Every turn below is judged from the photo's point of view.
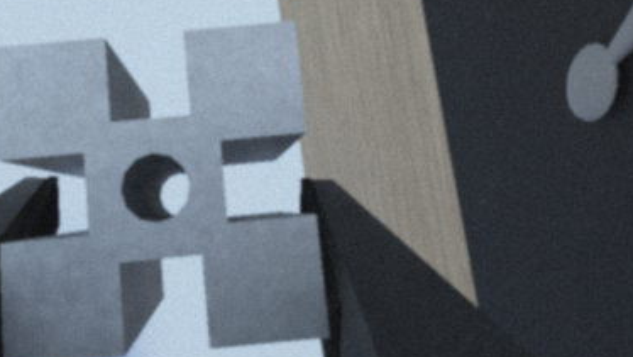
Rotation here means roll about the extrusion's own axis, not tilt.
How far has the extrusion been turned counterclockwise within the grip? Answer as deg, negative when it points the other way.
+6
